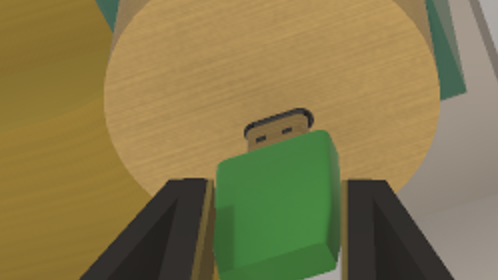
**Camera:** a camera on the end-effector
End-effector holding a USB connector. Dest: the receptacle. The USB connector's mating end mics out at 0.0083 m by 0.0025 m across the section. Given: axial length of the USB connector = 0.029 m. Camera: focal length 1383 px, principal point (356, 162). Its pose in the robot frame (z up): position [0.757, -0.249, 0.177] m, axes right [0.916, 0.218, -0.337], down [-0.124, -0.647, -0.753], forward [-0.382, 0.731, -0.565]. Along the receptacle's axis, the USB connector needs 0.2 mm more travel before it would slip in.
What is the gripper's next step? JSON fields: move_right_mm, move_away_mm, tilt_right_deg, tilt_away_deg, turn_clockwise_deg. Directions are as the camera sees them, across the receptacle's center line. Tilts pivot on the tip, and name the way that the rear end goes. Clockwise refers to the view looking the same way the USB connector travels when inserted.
{"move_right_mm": 0.1, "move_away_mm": 0.0, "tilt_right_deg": 0, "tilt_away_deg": 0, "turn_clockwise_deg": 0}
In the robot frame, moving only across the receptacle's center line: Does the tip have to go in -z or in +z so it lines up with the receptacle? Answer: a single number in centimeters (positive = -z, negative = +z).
0.0
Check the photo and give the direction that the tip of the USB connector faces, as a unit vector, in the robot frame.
[-0.28, 0.96, 0.00]
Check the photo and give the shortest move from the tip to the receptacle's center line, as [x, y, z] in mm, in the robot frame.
[0.1, 0.0, 0.0]
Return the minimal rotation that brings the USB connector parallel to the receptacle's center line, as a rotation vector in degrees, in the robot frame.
[0, 0, 0]
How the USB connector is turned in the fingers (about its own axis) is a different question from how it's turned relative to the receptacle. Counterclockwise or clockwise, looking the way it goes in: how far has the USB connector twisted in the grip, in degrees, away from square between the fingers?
counterclockwise, 20 degrees
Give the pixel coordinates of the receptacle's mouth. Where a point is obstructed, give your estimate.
(278, 126)
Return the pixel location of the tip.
(277, 127)
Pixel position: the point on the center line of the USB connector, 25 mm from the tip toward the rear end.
(277, 250)
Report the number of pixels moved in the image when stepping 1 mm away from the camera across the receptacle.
6.3
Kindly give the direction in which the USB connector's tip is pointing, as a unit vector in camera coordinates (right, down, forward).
[-0.05, -0.59, 0.81]
